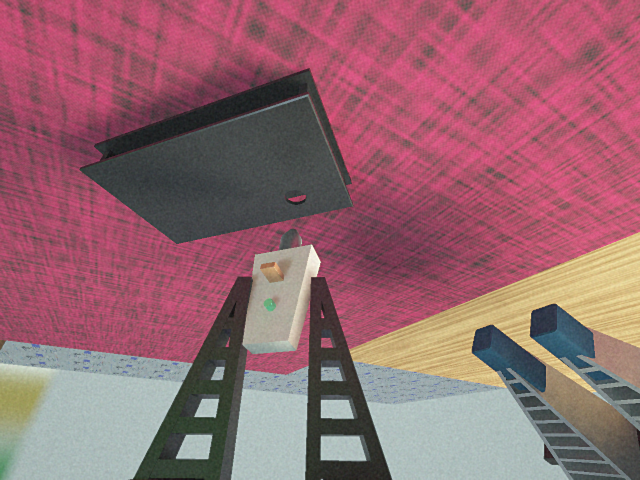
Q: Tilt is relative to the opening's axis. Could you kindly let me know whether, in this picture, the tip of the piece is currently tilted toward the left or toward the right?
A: The tip is tilted toward the right.
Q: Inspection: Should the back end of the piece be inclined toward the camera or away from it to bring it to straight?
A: The back end should be inclined 10° away from the camera.
